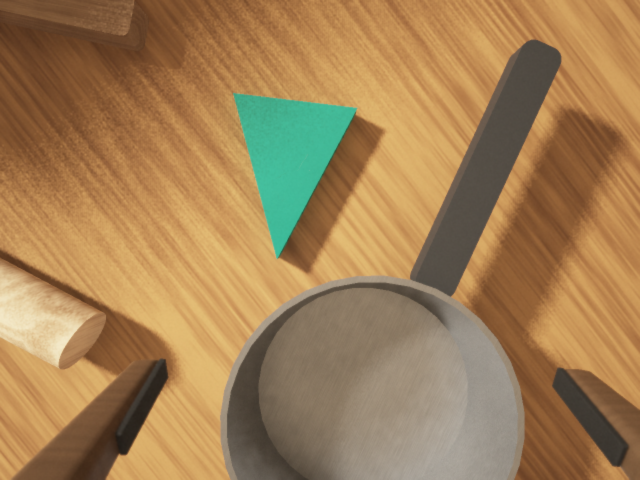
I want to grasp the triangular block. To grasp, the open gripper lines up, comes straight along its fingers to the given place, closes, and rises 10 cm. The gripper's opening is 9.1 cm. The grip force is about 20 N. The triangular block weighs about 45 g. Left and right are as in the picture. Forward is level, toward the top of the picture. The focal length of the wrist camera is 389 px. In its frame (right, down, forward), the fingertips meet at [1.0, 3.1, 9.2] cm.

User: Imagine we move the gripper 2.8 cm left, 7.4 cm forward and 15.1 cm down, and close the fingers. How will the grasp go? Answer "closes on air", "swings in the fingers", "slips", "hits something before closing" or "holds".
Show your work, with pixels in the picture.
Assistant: Open fingertips: [216, 161] and [363, 164]
Their height above the table: 0.6 cm
Way in: clear.
The fingers overlap it by 0.9 cm from their tips.
Width at the pads: 4.8 cm
Once gripped, the pads press on it about 20° from head-on.
Weight: about 45 g
Center of mass: [289, 156]
The pads can hold that.
Answer: holds

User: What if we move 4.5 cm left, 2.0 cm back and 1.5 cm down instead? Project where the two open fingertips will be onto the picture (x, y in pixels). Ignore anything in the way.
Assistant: [28, 420] and [357, 428]

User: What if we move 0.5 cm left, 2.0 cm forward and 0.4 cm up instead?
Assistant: [135, 287] and [543, 296]

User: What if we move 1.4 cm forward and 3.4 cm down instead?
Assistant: [208, 287] and [491, 293]
